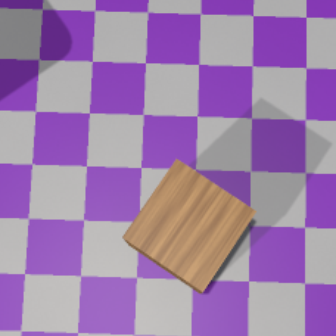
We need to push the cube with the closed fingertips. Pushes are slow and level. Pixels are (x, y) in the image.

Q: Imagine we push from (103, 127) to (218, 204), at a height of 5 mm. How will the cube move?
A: It slides, and turns clockwise by about 65° (seen from above).

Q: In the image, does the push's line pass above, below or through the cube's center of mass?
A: Above it

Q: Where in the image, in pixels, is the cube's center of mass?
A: (189, 229)
